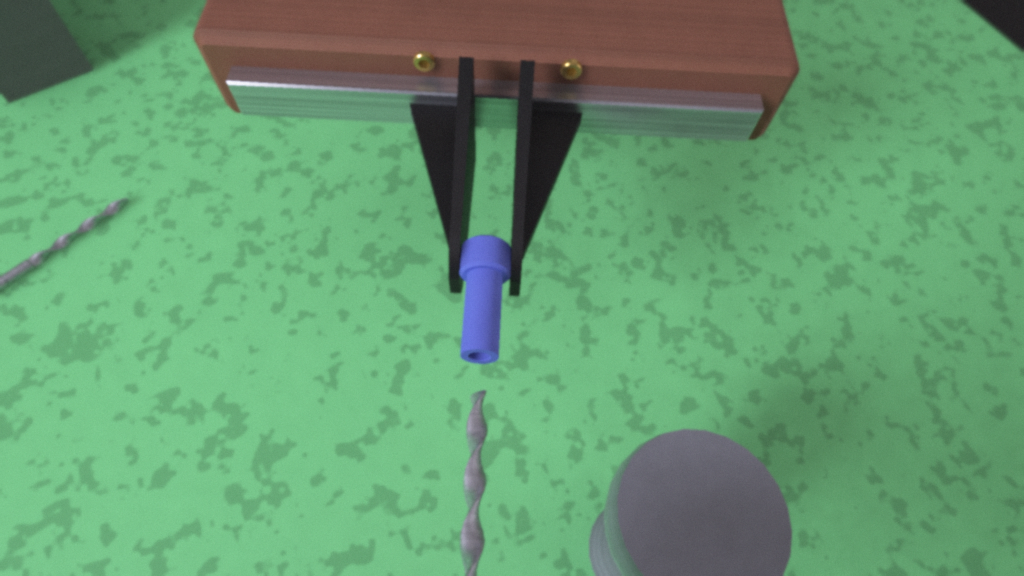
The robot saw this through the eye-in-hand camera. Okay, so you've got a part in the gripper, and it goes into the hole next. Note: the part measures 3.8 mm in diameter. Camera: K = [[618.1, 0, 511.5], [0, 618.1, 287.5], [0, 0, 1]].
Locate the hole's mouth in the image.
[479, 356]

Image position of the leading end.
[478, 394]

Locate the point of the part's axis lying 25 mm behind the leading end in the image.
[472, 533]

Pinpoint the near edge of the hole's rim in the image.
[479, 352]

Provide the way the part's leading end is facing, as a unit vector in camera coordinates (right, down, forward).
[0.00, -0.72, 0.69]

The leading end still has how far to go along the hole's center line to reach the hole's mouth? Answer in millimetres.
7.4 mm

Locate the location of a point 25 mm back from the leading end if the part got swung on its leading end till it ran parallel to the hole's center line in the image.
[468, 544]

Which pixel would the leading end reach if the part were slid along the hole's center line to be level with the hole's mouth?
[480, 356]

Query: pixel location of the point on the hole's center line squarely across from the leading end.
[477, 394]

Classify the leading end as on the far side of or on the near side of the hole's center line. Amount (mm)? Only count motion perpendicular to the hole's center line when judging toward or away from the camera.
Near side, 0.3 mm

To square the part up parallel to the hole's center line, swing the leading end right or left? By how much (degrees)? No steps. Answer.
Right, 1°

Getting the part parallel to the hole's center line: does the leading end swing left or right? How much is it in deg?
Right, 1°

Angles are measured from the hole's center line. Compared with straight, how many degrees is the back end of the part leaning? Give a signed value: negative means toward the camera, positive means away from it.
-15°

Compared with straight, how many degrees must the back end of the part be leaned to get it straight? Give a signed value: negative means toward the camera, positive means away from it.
+15°

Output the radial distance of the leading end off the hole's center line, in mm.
0.4 mm
